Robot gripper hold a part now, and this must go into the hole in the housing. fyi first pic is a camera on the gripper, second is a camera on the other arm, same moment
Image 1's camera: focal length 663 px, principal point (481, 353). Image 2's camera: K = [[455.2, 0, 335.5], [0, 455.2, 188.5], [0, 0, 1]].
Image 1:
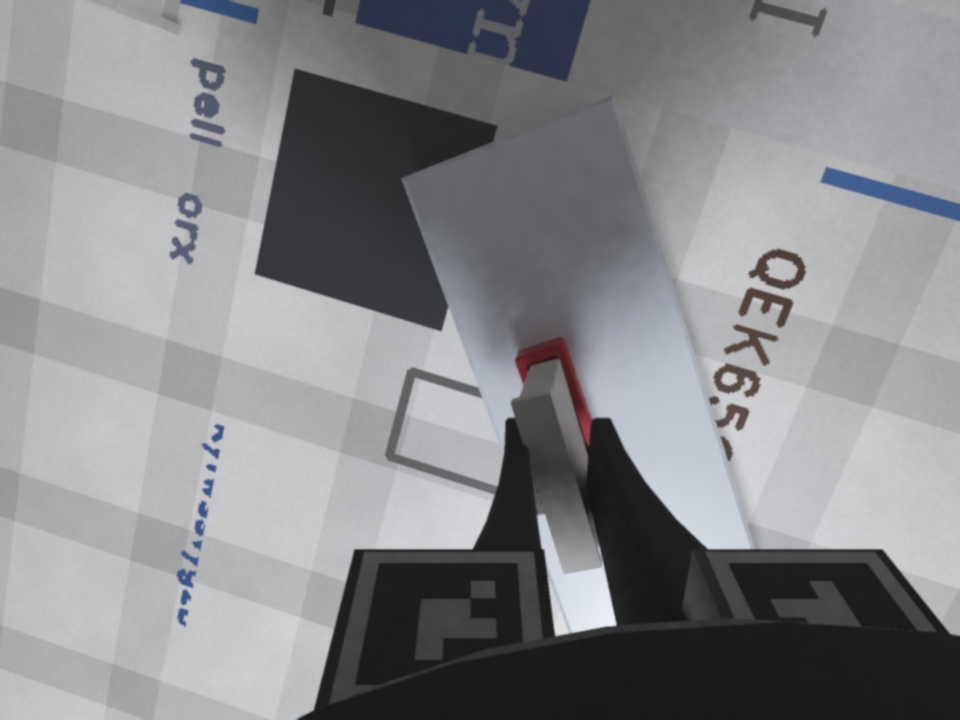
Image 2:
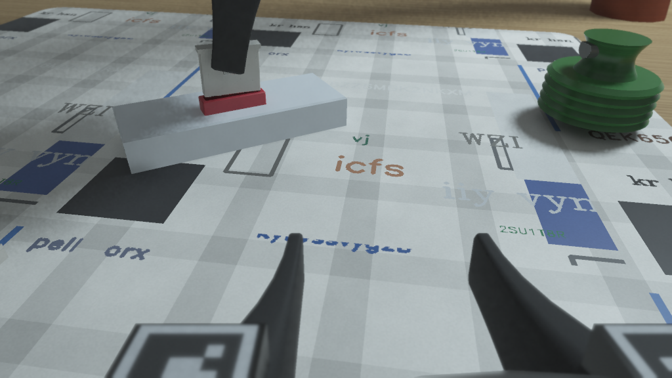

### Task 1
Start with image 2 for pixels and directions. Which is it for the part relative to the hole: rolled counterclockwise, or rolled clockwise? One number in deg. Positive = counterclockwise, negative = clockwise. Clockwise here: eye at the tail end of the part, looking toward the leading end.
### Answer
-3
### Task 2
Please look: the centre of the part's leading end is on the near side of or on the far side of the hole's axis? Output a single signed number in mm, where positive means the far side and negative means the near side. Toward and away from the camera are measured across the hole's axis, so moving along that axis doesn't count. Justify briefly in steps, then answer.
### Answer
Image 2: leading end at (232, 91), hole at (232, 93)
Image 1: leading end at (565, 431), hole at (565, 429)
Let g be the gap along the axis, d the offset away from image 2's camera, and s the offset to the right in image 2
s ≈ 0.1 mm
In image 2 it looks 1.0 mm out along the axis: 0.93 g + 0.38 d = 1.0
In image 1 it looks -0.1 mm across the axis (right is positive): 1.0 d + 0.08 s = -0.1
Solving: g = 1.1 mm, d = -0.1 mm
Answer: -0.1
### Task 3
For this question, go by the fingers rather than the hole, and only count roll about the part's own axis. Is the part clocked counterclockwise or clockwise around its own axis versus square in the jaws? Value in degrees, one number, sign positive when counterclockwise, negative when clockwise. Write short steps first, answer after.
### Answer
Across its leading end, its midline runs from (203, 95) to (259, 88)
Square in the fingers, that would run from (203, 91) to (260, 91)
So it's rolled about 17° counterclockwise
Answer: 17
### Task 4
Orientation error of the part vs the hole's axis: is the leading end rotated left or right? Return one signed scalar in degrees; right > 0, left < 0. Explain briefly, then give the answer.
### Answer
Leading end at (232, 91)
10 mm back along its center line: (230, 71)
If it were straight, that would be at (229, 71)
The difference has a component of 0.7 px right
At about 2.18 px/mm, that's 0.7 / 2.18 = 0.3 mm
Its tail end leans asin(0.3 / 10) = 2° that way, so its leading end points left
Answer: -2
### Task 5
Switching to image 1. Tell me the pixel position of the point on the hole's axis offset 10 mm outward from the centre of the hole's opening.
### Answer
(565, 448)
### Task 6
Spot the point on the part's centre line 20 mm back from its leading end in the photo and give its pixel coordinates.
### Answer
(558, 478)
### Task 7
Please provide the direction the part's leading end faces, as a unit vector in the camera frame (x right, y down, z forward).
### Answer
[0.17, -0.25, 0.95]
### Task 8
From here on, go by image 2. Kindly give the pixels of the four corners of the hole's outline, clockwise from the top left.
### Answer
(202, 96), (257, 87), (261, 91), (205, 100)
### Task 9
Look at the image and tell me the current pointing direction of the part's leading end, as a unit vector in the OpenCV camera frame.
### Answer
[-0.06, 0.80, 0.59]
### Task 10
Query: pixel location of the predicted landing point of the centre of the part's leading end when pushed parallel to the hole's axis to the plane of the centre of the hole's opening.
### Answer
(232, 93)
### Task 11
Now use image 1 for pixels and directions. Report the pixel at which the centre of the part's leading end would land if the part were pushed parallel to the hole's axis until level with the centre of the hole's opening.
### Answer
(565, 429)
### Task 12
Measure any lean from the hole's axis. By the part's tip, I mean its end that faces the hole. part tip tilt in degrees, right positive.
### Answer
2
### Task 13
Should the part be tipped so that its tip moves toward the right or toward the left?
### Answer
Its tip should move toward the left.
